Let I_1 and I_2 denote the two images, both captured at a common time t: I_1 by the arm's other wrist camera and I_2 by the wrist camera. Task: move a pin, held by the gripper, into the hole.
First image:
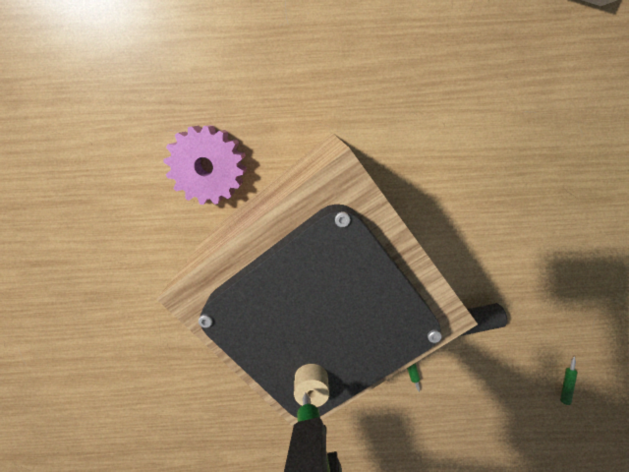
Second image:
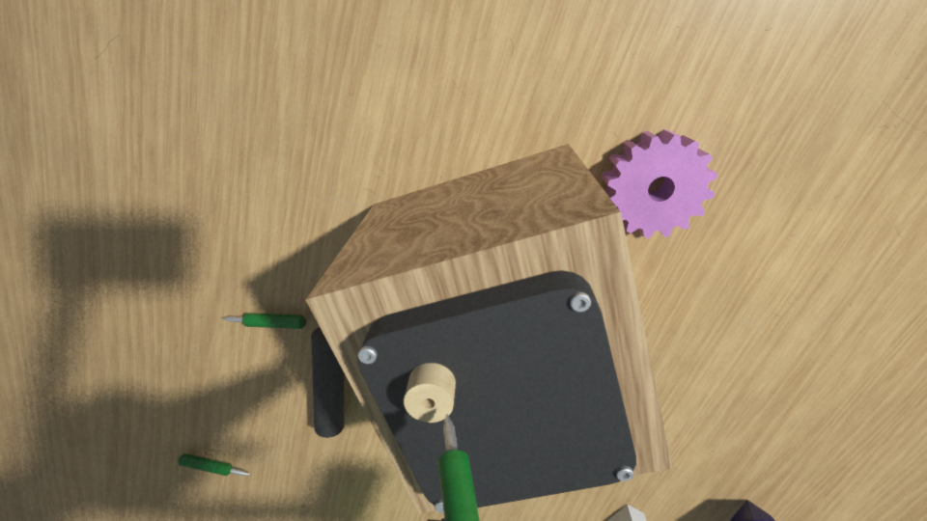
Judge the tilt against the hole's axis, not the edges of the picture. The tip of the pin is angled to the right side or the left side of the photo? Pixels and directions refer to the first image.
It is angled to the left side.
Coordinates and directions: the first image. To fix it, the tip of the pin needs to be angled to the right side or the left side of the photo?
It needs to be angled to the right side.
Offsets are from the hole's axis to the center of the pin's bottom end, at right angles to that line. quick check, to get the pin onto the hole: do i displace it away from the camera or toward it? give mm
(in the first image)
away from the camera, 5.6 mm
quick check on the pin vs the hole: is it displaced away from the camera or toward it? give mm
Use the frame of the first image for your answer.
toward the camera, 5.6 mm
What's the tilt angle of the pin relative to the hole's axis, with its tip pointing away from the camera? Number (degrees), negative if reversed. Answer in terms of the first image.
14
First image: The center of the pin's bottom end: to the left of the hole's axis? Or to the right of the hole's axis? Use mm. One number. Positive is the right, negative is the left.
-2.7
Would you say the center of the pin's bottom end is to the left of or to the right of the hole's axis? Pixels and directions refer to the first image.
left
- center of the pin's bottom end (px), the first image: (305, 392)
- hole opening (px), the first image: (311, 394)
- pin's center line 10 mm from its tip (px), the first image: (307, 406)
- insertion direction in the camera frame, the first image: [-0.02, -0.33, 0.94]
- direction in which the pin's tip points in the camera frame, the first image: [-0.10, -0.10, 0.99]
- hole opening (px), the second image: (428, 403)
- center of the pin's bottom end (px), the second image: (446, 414)
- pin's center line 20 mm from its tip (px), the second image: (455, 475)
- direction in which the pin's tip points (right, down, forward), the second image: [-0.15, -0.55, 0.82]
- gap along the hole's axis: 5.0 mm
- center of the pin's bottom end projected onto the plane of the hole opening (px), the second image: (448, 402)
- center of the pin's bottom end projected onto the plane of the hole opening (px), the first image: (305, 384)
